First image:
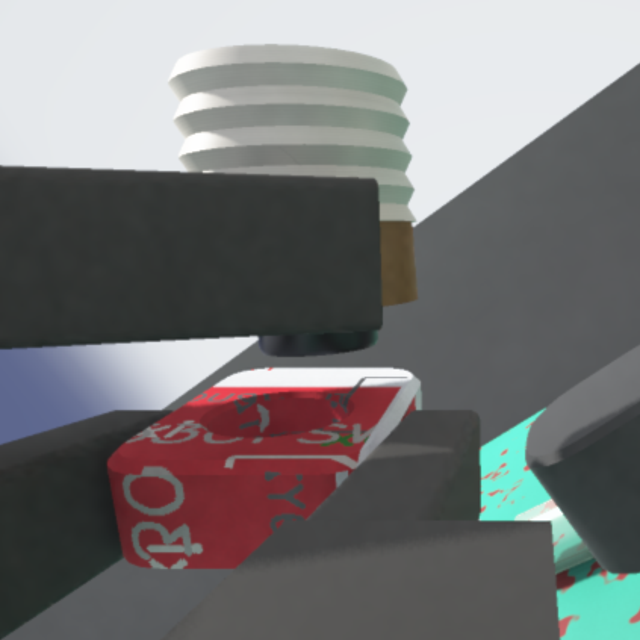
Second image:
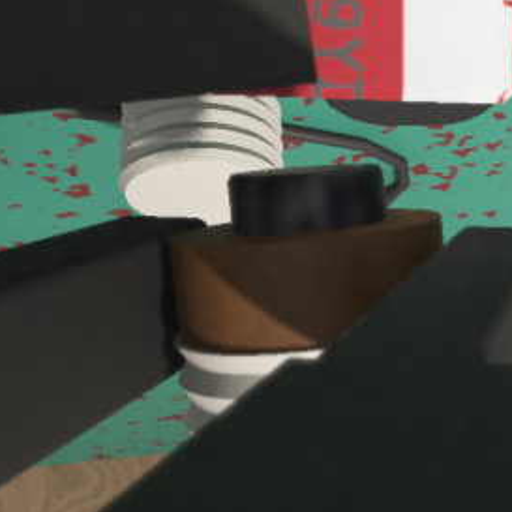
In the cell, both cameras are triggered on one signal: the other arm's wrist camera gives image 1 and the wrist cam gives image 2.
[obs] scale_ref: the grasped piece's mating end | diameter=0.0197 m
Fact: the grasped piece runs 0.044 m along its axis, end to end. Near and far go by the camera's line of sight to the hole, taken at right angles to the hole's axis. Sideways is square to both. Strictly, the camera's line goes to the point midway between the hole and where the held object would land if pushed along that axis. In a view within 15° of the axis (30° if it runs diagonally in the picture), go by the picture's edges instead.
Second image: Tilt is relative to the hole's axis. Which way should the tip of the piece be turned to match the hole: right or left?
Right

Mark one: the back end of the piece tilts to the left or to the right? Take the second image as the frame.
right

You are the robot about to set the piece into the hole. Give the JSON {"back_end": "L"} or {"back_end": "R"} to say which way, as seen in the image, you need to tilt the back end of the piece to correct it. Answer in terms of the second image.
{"back_end": "L"}

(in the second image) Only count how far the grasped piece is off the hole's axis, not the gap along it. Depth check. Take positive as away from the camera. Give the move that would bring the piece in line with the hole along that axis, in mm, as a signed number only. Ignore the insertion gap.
-6

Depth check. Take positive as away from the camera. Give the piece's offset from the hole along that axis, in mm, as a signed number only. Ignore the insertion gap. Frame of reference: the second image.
+6

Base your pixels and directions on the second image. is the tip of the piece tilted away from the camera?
yes

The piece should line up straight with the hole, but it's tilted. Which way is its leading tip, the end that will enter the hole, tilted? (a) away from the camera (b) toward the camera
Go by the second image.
a

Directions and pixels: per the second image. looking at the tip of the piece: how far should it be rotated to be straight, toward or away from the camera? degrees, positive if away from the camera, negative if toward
-2.3°

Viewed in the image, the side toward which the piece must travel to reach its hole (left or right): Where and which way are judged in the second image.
Left

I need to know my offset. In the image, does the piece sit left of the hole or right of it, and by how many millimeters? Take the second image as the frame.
Right of it, 6 mm
